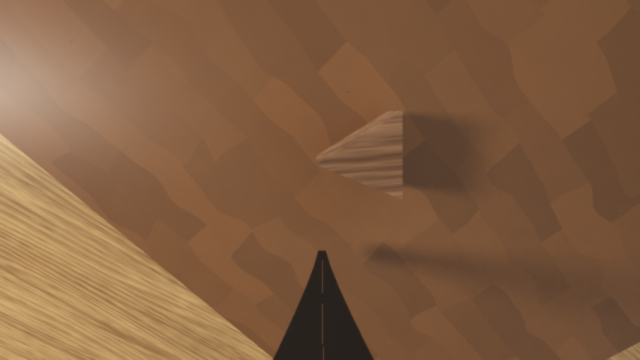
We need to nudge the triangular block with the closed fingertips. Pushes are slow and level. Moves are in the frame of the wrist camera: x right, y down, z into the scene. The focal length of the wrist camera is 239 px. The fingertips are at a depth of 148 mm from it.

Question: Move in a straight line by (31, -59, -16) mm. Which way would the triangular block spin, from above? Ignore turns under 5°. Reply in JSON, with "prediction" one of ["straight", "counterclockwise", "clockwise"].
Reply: {"prediction": "counterclockwise"}

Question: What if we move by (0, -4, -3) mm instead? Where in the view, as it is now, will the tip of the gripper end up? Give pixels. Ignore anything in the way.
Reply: (322, 251)

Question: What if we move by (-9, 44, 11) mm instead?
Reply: (308, 317)

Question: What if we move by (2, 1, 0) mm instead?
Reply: (325, 258)

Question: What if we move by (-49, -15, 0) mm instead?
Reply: (242, 233)

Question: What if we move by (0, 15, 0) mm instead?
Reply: (322, 282)

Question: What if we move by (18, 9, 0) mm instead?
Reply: (350, 271)

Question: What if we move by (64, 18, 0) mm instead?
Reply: (425, 286)
